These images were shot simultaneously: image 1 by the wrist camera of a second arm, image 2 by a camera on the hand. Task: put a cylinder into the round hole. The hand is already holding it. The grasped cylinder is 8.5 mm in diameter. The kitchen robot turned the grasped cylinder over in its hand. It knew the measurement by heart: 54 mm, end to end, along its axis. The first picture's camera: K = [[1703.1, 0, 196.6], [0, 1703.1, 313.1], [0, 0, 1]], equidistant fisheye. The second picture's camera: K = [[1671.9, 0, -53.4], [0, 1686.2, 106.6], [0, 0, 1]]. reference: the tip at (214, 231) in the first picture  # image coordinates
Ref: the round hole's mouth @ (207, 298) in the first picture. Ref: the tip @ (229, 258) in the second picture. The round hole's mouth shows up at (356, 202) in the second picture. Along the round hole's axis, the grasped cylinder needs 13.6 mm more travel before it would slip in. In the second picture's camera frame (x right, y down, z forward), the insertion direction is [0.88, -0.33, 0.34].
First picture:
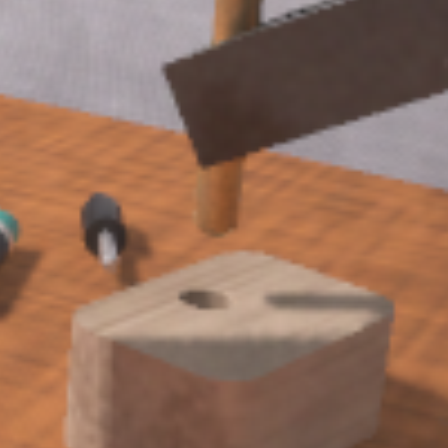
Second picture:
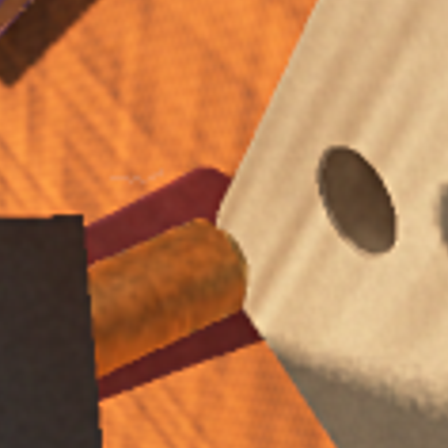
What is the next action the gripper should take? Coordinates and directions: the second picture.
It's lined up and straight, so slide it straight in.
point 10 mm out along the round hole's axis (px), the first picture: (212, 249)
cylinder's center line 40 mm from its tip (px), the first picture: (237, 22)
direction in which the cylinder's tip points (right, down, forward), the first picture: [-0.10, 0.92, 0.39]
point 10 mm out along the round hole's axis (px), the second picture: (263, 243)
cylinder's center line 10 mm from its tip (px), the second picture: (131, 303)
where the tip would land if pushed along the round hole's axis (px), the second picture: (356, 202)
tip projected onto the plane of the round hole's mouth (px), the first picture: (207, 298)

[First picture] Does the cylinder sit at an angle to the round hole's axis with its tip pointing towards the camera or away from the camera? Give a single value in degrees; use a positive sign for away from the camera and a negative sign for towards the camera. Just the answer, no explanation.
1
